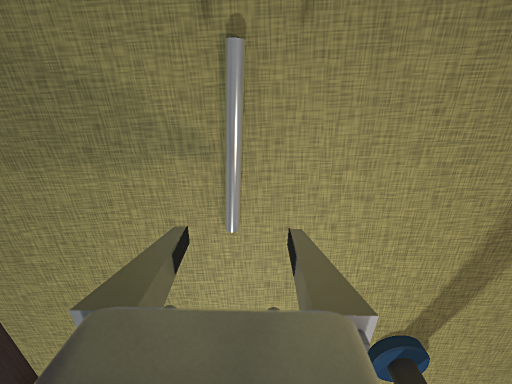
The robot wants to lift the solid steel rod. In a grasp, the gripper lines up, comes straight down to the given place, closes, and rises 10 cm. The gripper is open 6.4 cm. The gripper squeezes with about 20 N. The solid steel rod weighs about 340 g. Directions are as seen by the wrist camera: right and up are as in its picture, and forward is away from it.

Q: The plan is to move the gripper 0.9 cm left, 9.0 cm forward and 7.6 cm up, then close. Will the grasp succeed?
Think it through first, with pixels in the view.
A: Open fingertips: [205, 145] and [266, 146]
Their height above the table: 0.6 cm
Way in: clear.
The fingers overlap it by 1.1 cm from their tips.
Width at the pads: 1.6 cm
Once gripped, the pads press on it head-on.
Weight: about 340 g
Center of mass: [233, 149], 0.3 cm horizontally from the middle of where it's gripped
The pads can hold that.
Answer: Yes
